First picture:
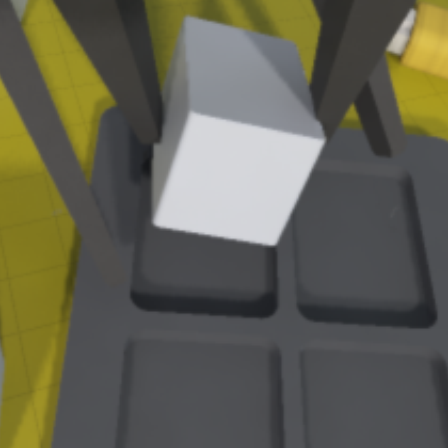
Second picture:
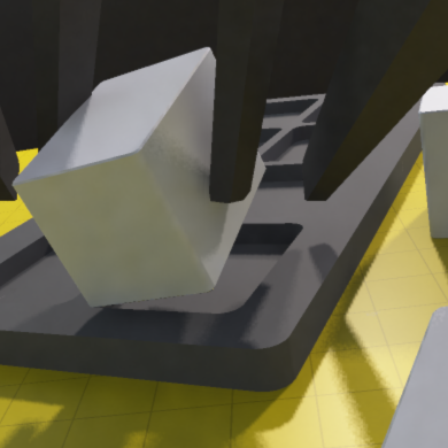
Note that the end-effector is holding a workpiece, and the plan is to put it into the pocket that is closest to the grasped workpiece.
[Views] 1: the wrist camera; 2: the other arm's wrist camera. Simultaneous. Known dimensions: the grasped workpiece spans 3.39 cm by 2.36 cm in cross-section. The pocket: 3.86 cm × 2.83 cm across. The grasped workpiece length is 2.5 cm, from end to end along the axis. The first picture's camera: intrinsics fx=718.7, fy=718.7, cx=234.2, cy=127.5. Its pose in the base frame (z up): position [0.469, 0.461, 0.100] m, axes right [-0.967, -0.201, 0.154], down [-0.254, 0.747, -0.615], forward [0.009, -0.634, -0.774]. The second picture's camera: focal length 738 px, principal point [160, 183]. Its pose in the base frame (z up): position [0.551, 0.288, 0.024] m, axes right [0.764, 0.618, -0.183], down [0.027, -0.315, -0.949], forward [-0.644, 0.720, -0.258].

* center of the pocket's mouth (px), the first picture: [207, 224]
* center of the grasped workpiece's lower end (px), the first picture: [210, 176]
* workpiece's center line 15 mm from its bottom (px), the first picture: [233, 117]
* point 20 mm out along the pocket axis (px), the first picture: [221, 168]
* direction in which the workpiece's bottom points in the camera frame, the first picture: [-0.30, 0.79, 0.54]
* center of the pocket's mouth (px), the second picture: [202, 261]
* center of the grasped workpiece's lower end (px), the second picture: [182, 234]
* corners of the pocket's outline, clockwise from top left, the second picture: [81, 306], [178, 224], [307, 222], [235, 314]
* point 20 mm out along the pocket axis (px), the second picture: [183, 156]
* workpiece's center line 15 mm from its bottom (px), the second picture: [143, 163]
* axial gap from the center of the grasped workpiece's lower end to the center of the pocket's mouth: 7.9 mm
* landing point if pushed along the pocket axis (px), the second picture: [190, 276]
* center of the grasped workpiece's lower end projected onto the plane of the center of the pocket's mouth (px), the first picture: [205, 198]

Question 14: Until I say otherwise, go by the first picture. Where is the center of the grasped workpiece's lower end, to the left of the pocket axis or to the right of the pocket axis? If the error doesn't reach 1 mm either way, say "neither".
left

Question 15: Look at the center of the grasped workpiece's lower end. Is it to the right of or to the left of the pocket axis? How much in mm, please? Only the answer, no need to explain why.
1.6 mm left

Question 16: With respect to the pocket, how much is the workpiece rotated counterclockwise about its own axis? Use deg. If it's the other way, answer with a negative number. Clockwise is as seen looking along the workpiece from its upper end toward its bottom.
1

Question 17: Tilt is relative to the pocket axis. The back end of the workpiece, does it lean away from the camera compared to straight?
Yes

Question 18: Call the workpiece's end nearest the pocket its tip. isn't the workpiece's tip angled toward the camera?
yes

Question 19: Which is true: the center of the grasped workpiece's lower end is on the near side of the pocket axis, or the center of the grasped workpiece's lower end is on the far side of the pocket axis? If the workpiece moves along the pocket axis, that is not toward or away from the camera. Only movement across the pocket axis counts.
far side

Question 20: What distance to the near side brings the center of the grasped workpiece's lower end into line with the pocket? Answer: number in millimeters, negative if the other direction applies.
6.1

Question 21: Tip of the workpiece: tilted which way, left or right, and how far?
6° to the left

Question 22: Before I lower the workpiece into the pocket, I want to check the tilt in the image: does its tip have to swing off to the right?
Yes

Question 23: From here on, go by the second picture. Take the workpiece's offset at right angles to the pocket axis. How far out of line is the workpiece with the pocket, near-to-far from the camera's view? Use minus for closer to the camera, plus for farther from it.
-5.8 mm
